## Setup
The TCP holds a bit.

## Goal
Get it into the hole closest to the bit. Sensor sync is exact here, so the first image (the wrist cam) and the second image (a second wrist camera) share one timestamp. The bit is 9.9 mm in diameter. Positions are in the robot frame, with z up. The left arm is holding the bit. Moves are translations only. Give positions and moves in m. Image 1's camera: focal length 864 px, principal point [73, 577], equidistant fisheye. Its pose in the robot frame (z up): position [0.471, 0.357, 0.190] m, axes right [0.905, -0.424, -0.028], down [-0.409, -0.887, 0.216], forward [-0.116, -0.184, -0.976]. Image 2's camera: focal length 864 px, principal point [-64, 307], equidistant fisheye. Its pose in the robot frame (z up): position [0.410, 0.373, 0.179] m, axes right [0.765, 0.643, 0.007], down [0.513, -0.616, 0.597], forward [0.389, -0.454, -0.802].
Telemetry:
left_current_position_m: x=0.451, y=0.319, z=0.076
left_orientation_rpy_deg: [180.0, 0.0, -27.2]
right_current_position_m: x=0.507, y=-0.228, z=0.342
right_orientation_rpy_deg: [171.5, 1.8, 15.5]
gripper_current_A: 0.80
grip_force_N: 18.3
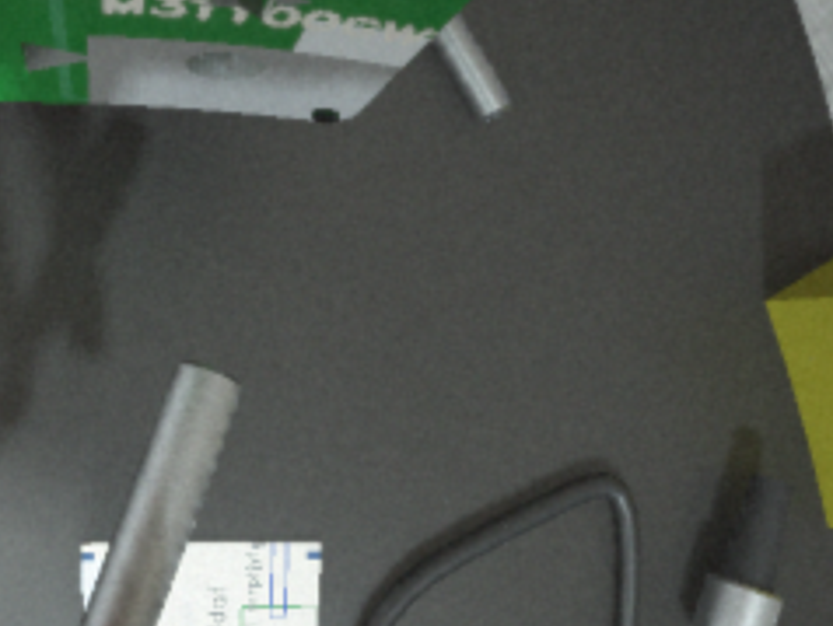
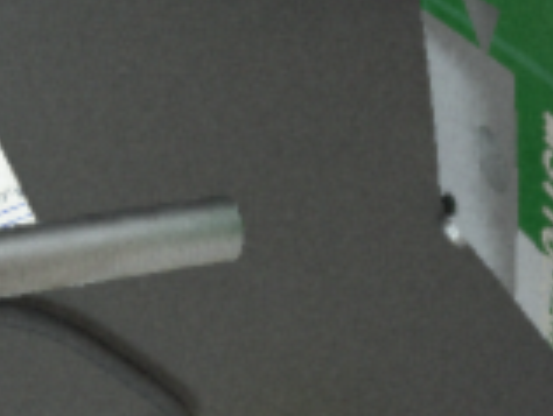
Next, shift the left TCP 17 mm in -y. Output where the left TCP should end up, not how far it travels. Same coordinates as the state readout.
x=0.451, y=0.302, z=0.076
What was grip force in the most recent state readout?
18.3 N
